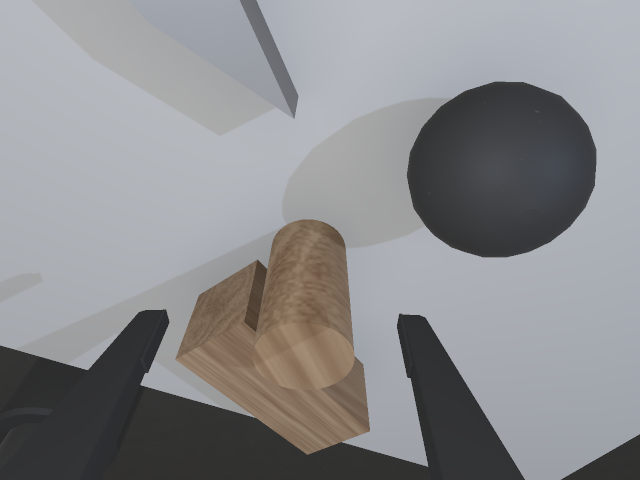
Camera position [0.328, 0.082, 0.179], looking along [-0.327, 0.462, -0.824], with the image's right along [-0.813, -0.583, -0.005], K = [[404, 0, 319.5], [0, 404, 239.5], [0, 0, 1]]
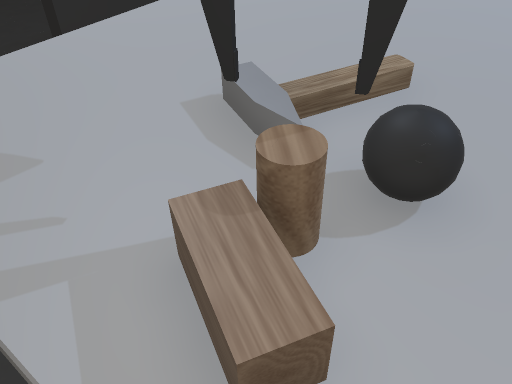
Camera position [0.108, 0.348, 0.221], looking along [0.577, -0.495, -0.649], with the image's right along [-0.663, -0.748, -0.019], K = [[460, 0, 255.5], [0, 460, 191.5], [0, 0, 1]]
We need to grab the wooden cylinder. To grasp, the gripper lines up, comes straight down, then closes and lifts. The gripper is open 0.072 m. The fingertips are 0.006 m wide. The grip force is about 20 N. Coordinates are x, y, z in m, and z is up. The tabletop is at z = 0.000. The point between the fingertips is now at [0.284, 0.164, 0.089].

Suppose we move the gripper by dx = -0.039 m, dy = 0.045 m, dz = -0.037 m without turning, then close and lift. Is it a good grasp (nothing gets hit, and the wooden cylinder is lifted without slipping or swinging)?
No.

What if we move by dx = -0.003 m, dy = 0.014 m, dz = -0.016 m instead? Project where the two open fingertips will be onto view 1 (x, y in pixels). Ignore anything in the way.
[174, 308] and [372, 311]

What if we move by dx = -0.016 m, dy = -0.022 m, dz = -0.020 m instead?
[257, 256] and [468, 260]

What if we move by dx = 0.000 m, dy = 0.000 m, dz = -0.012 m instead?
[179, 290] and [392, 294]
